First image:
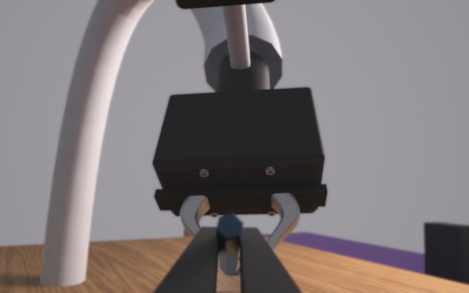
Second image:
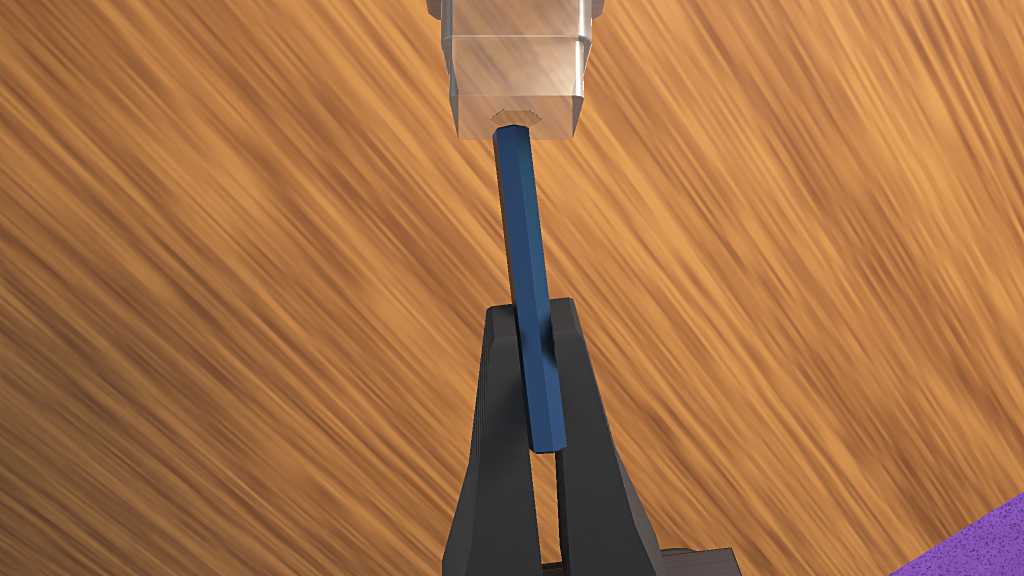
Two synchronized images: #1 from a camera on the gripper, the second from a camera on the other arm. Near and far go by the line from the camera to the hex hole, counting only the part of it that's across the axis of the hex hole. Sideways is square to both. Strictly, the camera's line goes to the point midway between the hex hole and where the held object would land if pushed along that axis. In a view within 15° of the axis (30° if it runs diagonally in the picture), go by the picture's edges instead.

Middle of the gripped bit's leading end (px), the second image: (510, 129)
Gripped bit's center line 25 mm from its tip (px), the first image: (229, 253)
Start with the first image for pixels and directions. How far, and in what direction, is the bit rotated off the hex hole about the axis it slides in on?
17 degrees counterclockwise
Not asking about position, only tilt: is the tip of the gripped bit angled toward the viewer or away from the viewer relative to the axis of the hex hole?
Away
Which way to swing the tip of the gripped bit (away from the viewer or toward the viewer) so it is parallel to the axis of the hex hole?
Toward
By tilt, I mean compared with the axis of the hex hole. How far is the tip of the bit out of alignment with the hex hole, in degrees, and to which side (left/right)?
4 degrees, left
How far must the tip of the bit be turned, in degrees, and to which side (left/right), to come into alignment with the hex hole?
4 degrees, right
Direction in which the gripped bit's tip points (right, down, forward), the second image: [-0.12, -0.99, 0.03]
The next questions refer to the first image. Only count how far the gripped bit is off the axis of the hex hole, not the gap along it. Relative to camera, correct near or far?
Far
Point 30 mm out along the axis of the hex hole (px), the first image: (222, 238)
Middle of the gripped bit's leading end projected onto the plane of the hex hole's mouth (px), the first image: (229, 266)
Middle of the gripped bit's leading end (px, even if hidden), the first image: (228, 266)
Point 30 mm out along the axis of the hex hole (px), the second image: (516, 282)
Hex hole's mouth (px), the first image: (232, 262)
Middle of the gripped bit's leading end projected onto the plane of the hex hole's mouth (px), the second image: (510, 123)
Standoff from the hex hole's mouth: 1.2 mm
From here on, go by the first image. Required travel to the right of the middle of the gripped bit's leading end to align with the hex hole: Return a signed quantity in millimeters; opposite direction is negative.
1.8
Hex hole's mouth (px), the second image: (515, 119)
